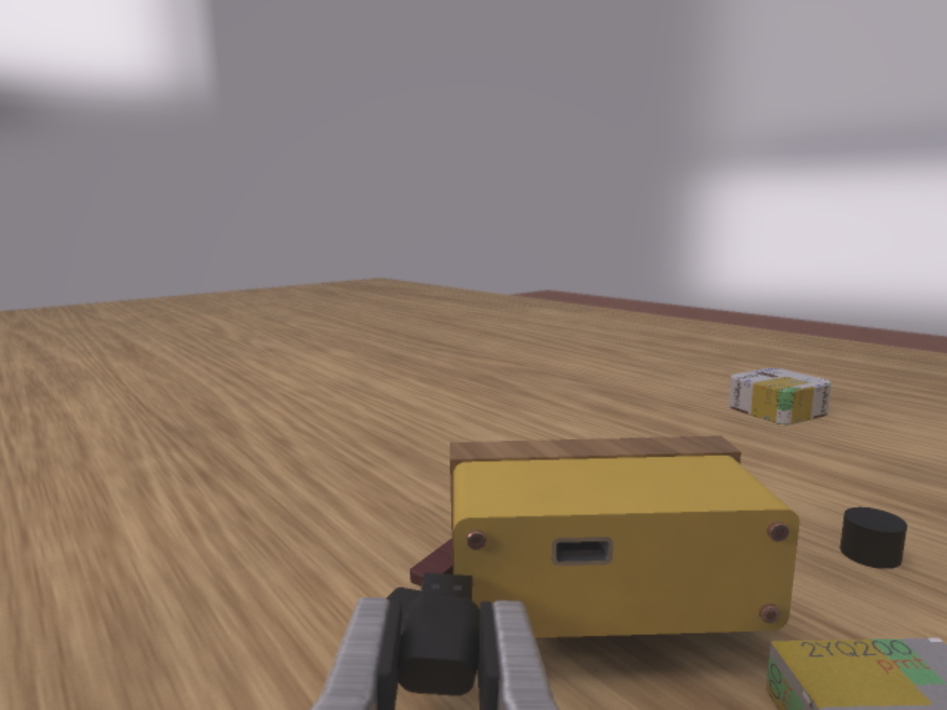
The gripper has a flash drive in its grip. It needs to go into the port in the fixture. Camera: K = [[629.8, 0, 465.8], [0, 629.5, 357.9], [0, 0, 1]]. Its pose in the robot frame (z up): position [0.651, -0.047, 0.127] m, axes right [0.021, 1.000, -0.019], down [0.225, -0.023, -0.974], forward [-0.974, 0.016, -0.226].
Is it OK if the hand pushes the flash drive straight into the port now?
No. Tilt the flash drive's tail end 4.1° right, pivoting on its tip. Roll it 3.3° counterclockwise, as seen from its tail end. Shift the flash drive 34 mm right and 2 mm towards the camera. Then slide it straight in.
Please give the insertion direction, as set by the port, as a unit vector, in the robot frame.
[-1.00, 0.00, 0.00]
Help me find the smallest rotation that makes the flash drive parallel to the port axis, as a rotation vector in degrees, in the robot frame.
[0, -1, 4]
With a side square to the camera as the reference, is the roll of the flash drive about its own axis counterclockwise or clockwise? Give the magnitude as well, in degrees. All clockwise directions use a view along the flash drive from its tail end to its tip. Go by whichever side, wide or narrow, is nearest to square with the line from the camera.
4.7° counterclockwise
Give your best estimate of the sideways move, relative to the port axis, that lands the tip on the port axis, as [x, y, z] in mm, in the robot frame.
[0.0, 33.0, 6.9]
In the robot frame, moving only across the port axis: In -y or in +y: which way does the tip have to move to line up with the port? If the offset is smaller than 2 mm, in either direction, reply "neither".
+y
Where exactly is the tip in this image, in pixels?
(448, 581)
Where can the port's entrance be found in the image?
(582, 551)
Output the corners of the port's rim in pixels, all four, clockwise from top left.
(556, 542), (608, 540), (607, 560), (556, 561)
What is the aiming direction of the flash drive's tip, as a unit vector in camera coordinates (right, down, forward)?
[0.05, -0.24, 0.97]
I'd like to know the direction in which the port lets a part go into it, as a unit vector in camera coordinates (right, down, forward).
[-0.02, -0.23, 0.97]
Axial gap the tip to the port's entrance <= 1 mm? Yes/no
yes
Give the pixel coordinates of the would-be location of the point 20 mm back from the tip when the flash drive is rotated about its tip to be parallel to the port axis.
(447, 634)
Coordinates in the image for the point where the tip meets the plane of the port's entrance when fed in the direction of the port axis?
(448, 580)
